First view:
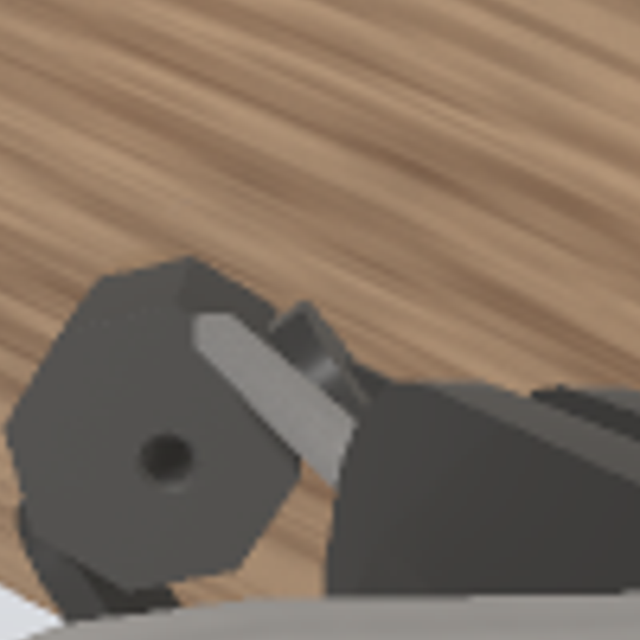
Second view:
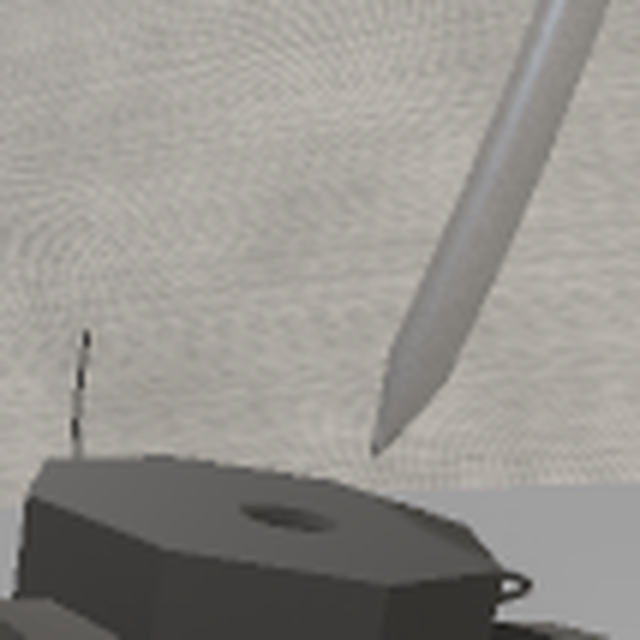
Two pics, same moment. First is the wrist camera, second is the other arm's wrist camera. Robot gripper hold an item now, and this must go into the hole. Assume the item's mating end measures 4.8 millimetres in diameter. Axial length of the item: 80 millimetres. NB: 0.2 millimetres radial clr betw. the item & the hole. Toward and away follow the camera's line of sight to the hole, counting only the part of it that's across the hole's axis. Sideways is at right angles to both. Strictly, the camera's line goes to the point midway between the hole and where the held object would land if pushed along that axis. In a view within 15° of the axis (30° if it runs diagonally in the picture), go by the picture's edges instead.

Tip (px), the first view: (199, 319)
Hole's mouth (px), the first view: (168, 463)
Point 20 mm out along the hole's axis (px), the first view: (150, 529)
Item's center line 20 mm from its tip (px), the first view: (257, 372)
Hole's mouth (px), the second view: (290, 518)
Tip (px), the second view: (373, 455)
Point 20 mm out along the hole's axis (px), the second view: (332, 191)
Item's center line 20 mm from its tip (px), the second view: (492, 202)
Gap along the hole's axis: 2 mm
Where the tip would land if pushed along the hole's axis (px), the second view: (368, 489)
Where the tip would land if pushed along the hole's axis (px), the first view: (201, 314)
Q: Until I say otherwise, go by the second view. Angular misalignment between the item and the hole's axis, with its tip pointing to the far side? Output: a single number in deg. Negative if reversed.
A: 4
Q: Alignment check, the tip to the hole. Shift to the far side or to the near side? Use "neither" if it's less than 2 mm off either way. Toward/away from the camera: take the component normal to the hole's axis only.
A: Near side
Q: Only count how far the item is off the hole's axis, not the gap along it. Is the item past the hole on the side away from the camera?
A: Yes
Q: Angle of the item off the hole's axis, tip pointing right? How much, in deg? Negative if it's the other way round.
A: -18
